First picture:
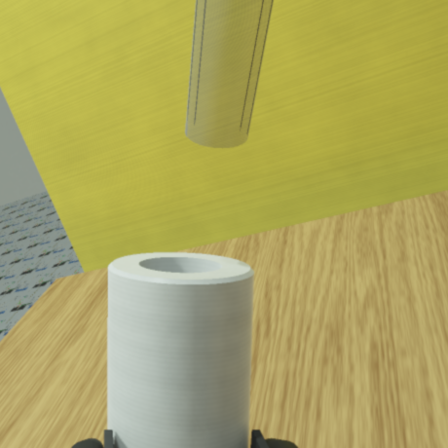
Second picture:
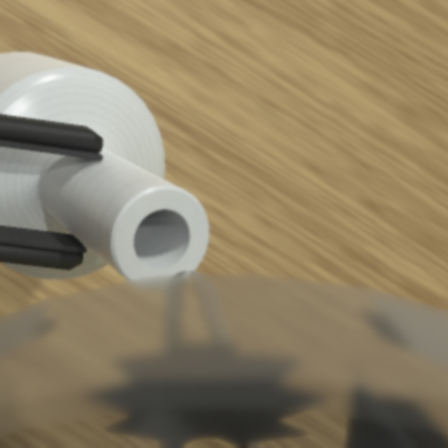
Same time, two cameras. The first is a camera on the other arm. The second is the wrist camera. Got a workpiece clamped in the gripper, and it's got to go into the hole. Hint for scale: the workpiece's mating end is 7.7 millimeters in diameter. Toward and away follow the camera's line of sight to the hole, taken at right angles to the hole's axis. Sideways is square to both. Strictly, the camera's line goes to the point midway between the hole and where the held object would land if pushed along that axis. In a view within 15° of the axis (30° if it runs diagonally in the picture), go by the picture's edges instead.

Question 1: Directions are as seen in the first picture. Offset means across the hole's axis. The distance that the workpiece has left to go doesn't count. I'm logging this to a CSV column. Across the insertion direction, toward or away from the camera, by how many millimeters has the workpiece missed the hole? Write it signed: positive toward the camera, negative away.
2.1
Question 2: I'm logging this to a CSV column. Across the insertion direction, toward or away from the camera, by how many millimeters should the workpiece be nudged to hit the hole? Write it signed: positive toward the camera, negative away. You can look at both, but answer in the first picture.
-2.1
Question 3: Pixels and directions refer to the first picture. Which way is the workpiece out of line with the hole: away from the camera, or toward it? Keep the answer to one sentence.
It is out of line toward the camera.
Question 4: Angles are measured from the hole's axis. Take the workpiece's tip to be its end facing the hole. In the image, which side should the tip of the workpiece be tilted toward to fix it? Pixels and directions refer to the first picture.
Right
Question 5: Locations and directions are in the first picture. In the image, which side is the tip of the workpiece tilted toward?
Left
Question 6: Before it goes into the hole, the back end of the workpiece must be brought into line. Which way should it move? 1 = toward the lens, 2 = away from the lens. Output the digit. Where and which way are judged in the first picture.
2
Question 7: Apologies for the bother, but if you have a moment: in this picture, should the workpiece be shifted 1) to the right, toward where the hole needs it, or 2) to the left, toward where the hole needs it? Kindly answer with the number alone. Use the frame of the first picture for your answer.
2
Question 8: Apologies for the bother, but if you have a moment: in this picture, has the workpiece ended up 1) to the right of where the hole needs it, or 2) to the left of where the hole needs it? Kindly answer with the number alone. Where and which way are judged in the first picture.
1
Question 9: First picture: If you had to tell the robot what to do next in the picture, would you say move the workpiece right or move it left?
I'd say move it left.
